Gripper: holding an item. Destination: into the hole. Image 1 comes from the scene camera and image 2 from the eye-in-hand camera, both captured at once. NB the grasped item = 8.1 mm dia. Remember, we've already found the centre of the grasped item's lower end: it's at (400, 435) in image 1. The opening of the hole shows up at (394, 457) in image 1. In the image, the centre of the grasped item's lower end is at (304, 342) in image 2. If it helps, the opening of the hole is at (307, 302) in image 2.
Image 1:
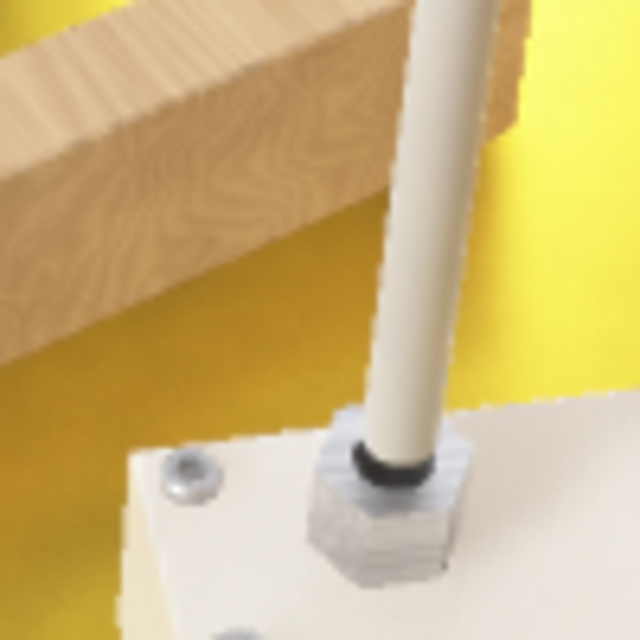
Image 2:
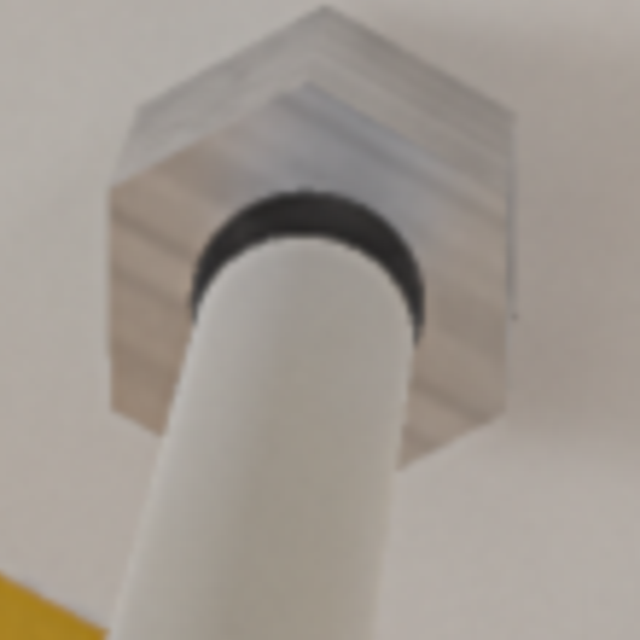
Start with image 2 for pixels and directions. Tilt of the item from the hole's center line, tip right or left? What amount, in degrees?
0°

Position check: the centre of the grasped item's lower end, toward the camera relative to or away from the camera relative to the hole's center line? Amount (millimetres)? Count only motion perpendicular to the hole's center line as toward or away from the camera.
away, 0.3 mm
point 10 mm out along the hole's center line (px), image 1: (402, 396)
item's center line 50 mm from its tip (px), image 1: (445, 101)
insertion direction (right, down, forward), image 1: [-0.12, 0.70, 0.71]
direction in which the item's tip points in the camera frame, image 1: [-0.11, 0.70, 0.70]
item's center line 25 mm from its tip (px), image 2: (255, 576)
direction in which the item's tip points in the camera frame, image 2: [-0.05, -0.27, 0.96]
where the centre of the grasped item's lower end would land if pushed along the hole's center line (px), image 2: (310, 310)
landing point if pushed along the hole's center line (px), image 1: (397, 459)

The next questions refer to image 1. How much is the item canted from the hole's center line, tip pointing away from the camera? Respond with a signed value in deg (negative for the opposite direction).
0

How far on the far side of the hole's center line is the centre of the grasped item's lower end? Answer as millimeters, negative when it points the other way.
-0.1
